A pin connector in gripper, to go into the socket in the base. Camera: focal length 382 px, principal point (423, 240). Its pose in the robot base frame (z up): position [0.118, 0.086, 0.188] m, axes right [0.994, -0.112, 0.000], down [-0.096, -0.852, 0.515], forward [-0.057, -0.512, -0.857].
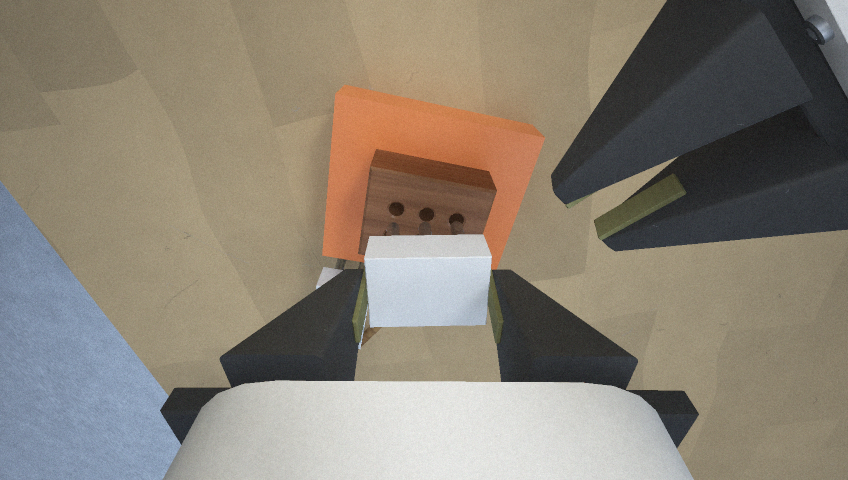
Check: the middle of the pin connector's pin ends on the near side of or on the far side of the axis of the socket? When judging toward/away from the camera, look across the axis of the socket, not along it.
far side
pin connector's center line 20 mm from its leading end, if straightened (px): (425, 271)
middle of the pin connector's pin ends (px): (425, 241)
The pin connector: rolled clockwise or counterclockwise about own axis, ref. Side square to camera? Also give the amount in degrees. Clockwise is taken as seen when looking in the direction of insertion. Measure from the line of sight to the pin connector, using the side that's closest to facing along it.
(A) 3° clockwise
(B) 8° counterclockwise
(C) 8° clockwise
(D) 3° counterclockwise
A
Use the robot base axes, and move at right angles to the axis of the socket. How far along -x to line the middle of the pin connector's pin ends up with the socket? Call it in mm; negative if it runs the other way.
+0.3
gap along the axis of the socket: 6.6 mm
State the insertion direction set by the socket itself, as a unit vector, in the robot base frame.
[0.00, 0.00, -1.00]
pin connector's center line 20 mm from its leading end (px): (426, 267)
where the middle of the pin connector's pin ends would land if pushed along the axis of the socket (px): (424, 233)
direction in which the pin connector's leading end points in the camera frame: [-0.02, -0.44, 0.90]
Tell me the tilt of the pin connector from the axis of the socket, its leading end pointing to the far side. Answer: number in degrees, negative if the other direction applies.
+5
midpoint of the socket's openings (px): (423, 228)
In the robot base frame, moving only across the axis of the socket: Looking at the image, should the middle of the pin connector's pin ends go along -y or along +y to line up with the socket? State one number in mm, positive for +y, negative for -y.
+2.0
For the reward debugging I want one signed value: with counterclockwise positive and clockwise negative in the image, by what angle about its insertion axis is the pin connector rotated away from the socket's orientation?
12°
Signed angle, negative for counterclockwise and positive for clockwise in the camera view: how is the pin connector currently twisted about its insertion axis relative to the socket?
-12°
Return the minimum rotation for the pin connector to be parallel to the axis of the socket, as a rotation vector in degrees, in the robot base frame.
[4, -2, 0]
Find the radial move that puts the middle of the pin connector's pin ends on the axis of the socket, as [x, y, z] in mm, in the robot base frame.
[-0.3, 2.0, 0.0]
